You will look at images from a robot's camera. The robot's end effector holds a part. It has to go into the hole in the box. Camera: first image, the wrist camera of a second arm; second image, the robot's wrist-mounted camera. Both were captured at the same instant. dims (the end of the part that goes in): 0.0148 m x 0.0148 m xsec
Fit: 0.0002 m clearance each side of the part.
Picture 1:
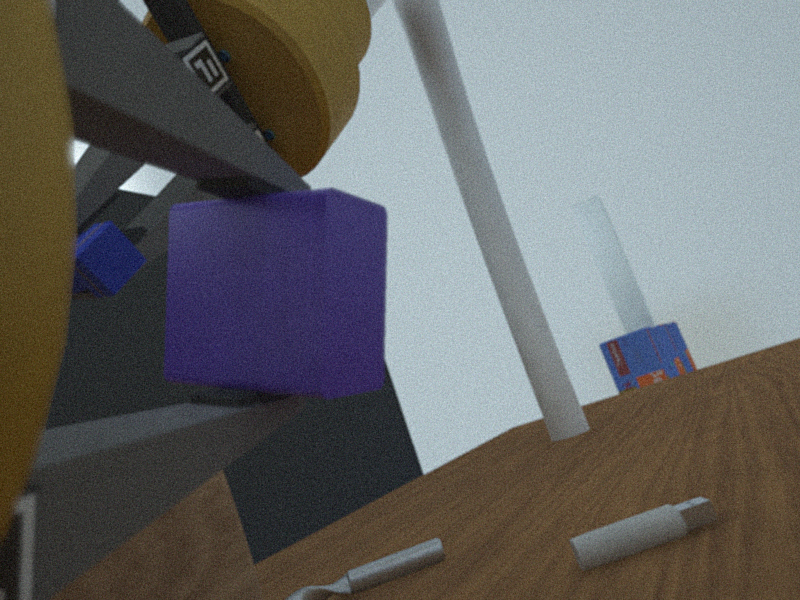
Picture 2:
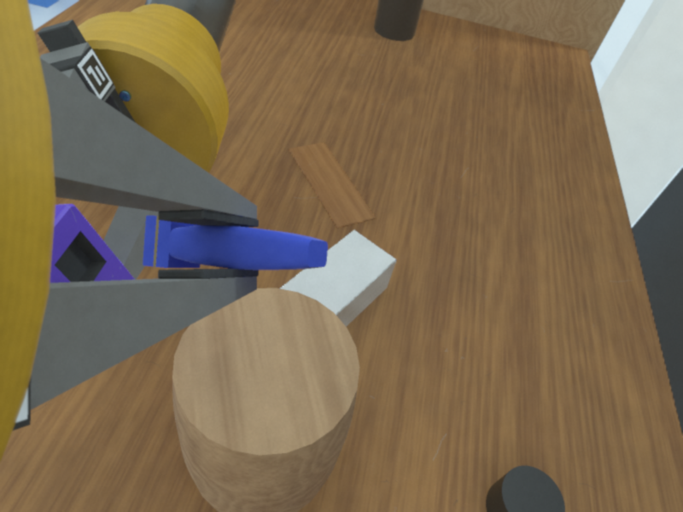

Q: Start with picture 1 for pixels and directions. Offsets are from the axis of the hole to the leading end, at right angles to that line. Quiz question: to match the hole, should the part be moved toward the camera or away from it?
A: Away from it

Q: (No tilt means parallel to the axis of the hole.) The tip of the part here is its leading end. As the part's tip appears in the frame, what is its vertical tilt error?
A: Tip tilted up

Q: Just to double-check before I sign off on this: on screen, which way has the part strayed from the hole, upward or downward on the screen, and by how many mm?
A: Upward, 5.2 mm

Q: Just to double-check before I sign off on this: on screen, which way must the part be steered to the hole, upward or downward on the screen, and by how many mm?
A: Downward, 5.2 mm

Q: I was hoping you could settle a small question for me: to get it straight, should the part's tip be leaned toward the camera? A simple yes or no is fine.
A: No

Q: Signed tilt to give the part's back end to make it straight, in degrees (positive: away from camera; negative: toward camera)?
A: -6°
